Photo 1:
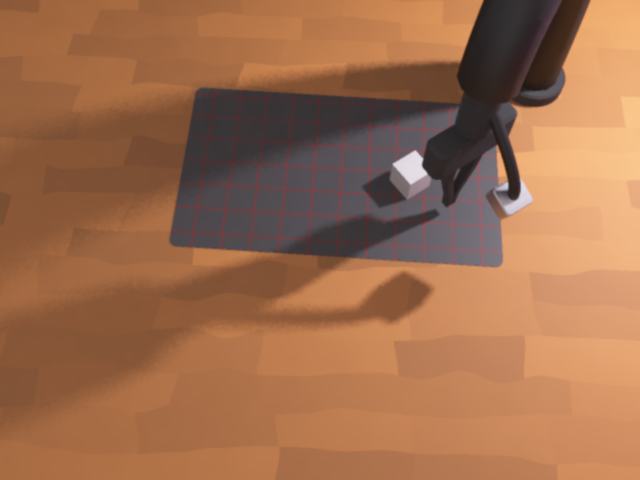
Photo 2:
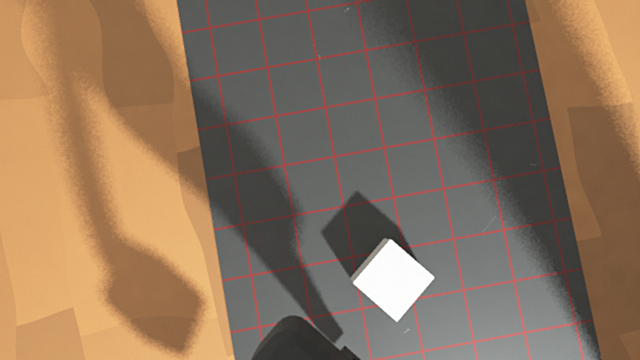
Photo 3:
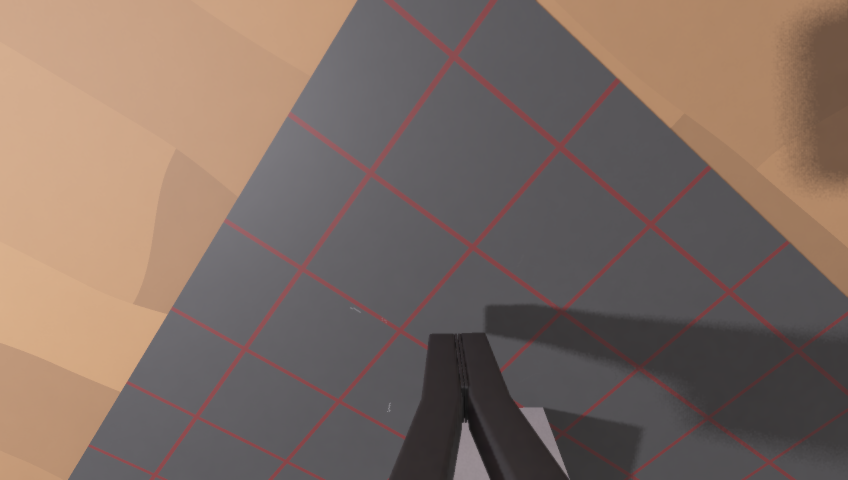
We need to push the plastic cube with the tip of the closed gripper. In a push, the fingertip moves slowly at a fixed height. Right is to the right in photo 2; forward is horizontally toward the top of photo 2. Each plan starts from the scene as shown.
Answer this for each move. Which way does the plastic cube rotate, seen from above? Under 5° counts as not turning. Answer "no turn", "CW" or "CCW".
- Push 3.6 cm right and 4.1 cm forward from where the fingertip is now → CCW
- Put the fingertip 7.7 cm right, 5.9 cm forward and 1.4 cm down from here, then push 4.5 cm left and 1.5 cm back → CW
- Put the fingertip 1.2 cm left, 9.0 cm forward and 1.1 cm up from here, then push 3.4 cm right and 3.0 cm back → no turn
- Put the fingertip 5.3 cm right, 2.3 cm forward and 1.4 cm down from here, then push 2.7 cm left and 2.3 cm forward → CW
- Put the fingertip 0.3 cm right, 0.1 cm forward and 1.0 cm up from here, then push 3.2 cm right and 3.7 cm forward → CCW
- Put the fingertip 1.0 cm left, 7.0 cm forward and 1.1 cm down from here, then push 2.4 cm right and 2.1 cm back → CCW
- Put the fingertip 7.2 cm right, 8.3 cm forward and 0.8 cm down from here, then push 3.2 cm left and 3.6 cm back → CW
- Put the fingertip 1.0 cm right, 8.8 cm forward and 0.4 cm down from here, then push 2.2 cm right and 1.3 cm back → CW
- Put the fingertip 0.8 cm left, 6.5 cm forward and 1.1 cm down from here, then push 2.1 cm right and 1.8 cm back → CCW
